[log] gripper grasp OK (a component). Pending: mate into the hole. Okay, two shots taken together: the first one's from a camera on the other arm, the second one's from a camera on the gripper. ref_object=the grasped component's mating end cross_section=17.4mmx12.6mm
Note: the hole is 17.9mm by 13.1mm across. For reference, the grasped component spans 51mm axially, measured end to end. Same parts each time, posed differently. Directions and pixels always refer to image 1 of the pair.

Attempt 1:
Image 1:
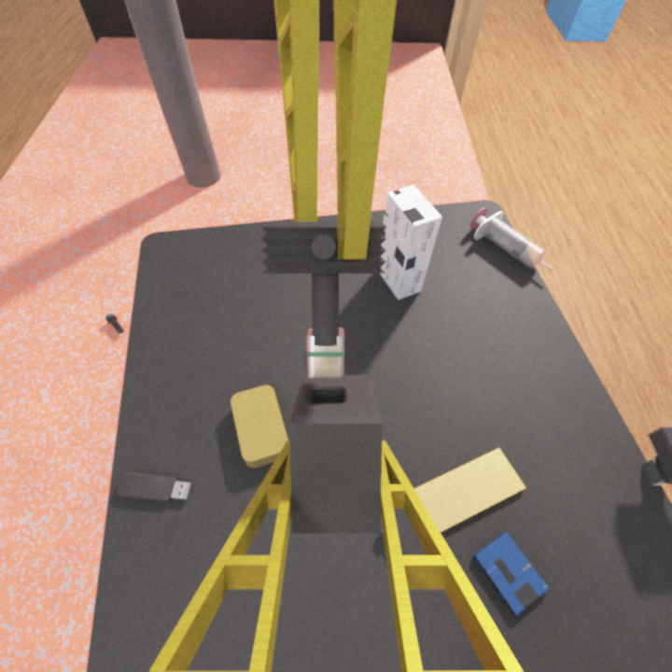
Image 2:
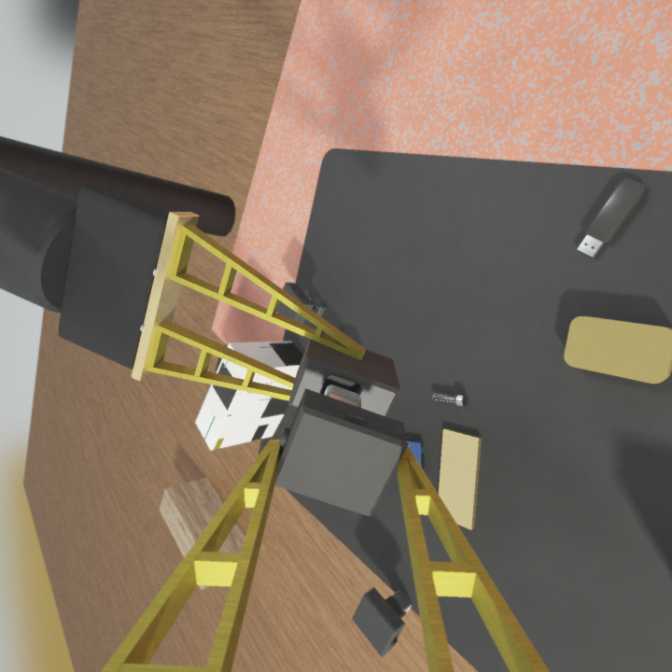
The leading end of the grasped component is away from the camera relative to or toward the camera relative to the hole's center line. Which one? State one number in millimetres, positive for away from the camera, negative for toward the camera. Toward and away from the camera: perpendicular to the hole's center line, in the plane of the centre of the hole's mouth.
0
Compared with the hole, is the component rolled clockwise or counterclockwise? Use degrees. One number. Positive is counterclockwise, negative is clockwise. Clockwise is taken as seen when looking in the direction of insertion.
0.0
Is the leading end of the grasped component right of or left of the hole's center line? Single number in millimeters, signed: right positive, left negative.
0
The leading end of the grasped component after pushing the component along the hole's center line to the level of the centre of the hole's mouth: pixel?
(326, 394)

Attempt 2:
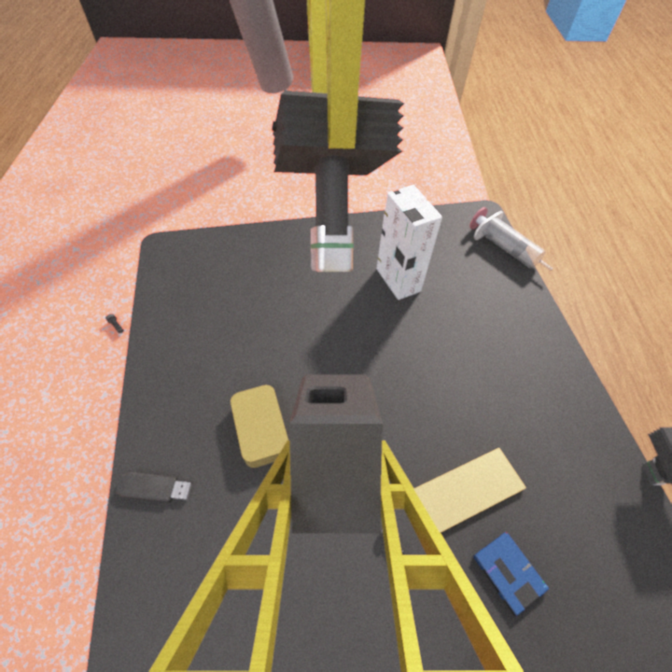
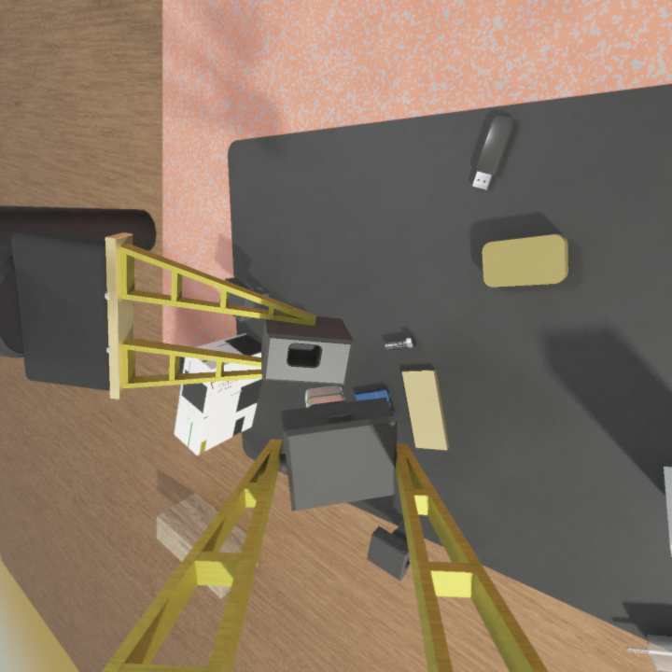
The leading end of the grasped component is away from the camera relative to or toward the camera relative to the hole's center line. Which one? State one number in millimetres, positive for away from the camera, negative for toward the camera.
5
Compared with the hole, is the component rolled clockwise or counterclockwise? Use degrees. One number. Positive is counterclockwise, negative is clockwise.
11.6
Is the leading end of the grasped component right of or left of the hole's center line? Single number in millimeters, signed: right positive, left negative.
2
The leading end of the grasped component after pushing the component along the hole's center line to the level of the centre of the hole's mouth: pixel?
(331, 390)

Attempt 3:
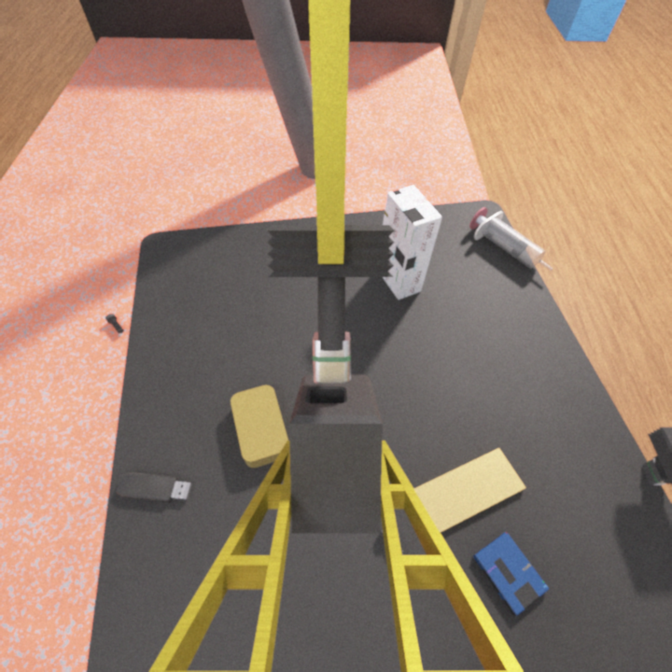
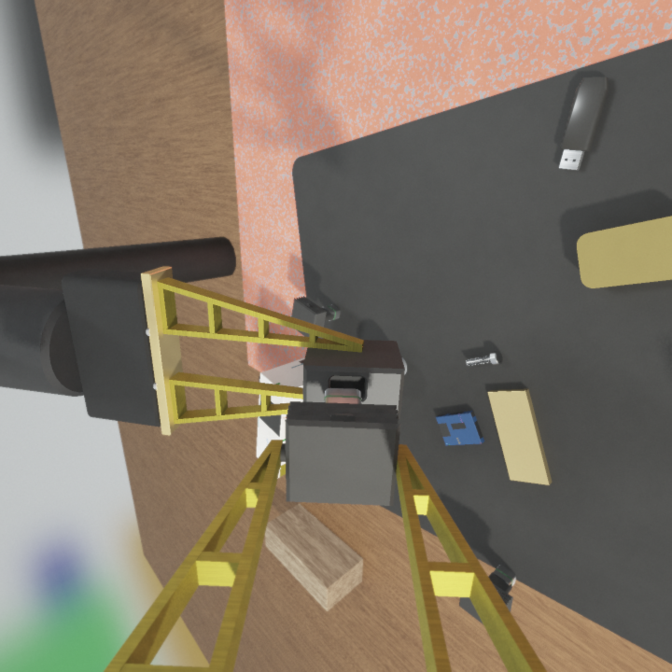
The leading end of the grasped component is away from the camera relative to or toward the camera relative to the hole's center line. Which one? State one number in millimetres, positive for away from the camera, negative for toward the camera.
-2
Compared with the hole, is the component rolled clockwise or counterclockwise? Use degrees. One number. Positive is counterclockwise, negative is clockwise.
0.0
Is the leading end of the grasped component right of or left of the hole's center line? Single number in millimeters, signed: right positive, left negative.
2
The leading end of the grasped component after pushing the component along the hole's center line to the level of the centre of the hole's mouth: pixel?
(331, 396)

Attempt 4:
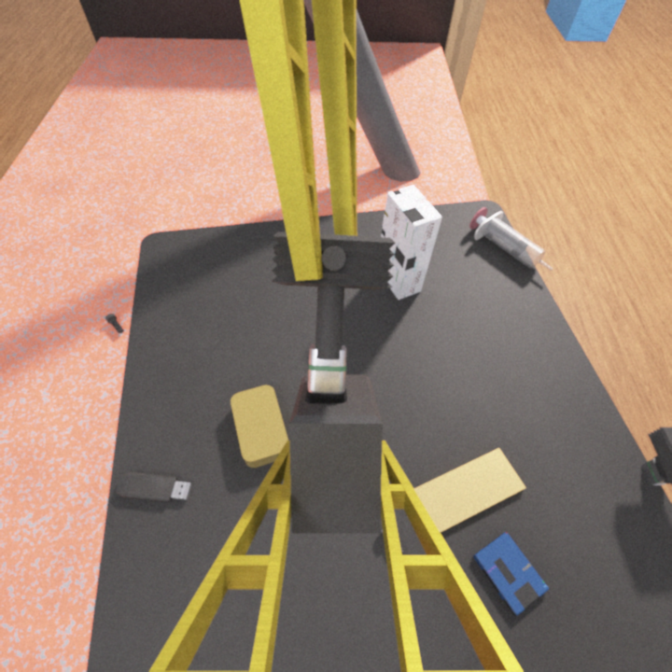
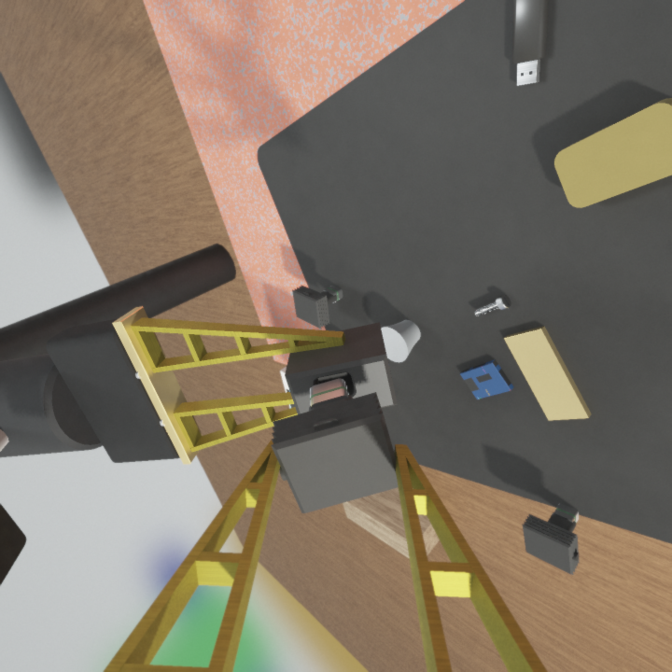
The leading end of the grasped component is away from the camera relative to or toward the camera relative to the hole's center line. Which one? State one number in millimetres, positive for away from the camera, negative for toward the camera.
-3
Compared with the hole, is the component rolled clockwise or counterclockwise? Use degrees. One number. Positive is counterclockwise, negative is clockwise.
1.9
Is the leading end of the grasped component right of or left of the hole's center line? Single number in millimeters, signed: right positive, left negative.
0
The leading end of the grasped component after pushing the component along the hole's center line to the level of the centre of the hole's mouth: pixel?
(326, 396)

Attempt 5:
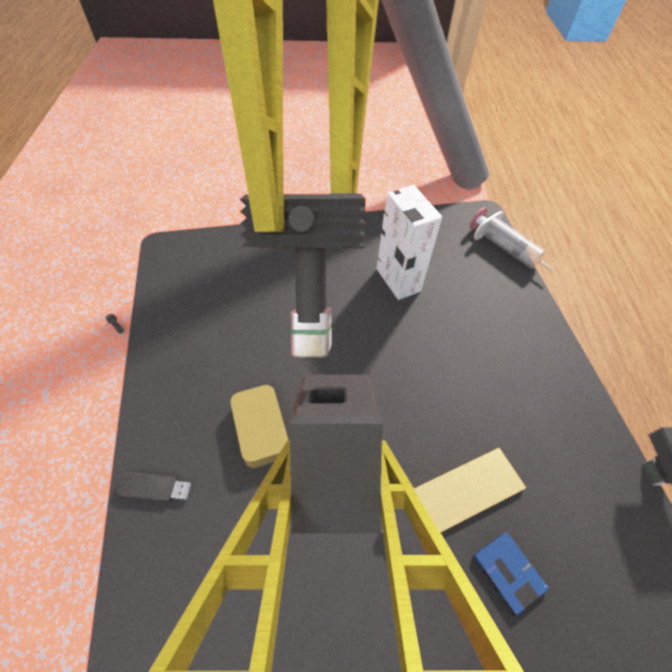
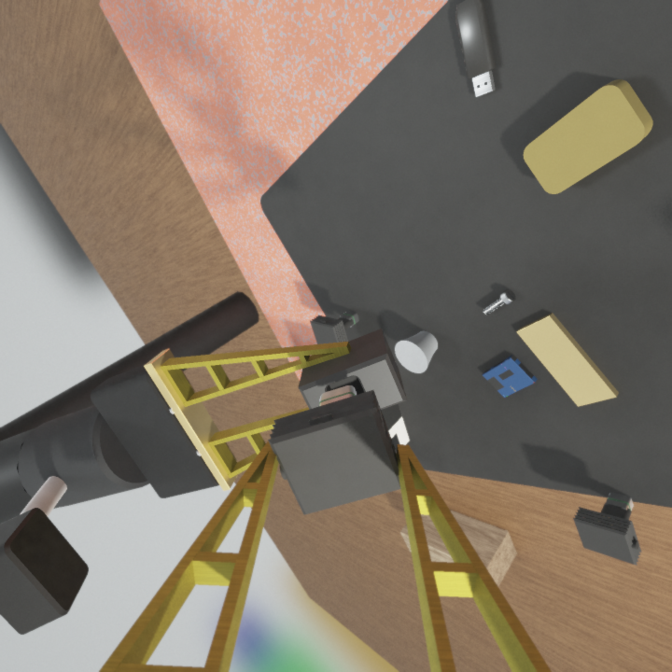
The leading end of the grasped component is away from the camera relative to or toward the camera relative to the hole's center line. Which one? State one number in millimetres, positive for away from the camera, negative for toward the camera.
0
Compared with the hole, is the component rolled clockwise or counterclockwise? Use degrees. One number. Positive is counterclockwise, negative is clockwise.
-3.7
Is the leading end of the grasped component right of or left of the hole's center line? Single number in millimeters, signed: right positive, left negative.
-5
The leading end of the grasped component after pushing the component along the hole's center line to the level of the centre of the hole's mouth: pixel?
(312, 395)

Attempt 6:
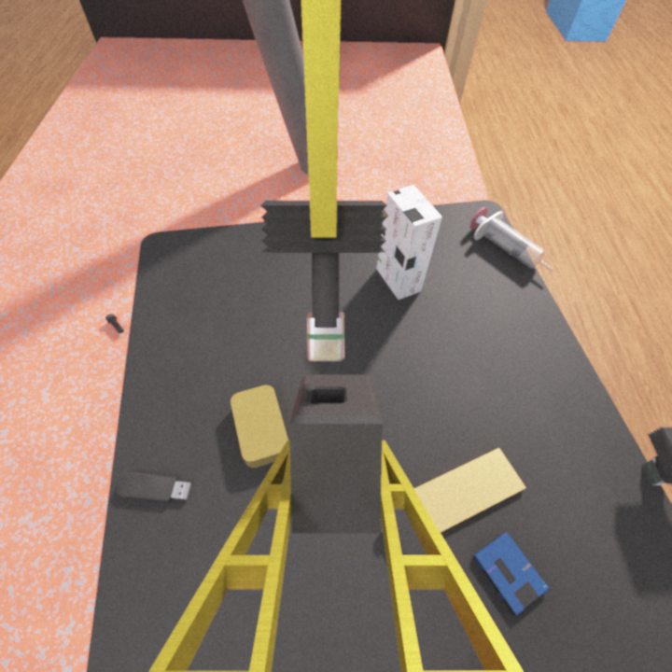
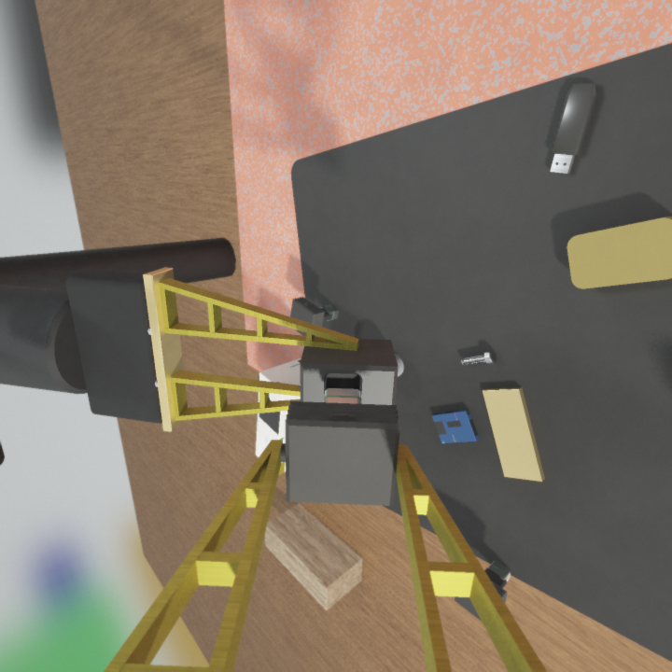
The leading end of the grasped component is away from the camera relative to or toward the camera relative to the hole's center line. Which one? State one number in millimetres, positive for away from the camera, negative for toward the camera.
0
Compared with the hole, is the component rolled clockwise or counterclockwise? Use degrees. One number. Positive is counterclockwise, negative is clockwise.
0.0
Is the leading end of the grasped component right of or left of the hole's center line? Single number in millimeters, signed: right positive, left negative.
0
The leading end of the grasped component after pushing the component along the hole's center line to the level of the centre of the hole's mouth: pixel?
(326, 394)
